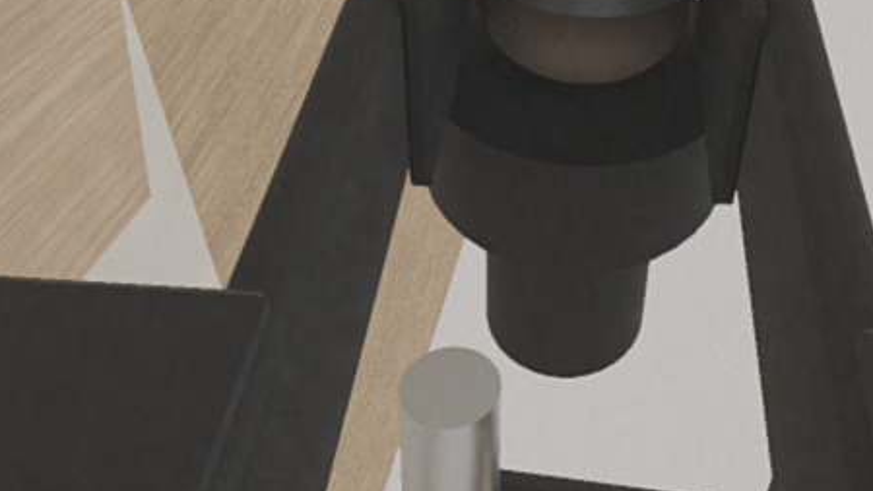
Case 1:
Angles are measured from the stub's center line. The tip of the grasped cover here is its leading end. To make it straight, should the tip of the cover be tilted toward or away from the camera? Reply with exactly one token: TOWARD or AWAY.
TOWARD
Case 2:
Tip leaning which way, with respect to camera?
Away from the camera.
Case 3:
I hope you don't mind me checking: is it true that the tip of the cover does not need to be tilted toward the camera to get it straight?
No
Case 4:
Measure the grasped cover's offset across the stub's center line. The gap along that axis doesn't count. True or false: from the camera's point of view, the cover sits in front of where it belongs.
True
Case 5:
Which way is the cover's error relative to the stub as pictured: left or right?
Right
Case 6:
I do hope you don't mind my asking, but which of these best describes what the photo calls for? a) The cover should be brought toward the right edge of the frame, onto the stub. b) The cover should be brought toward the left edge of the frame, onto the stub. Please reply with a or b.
b
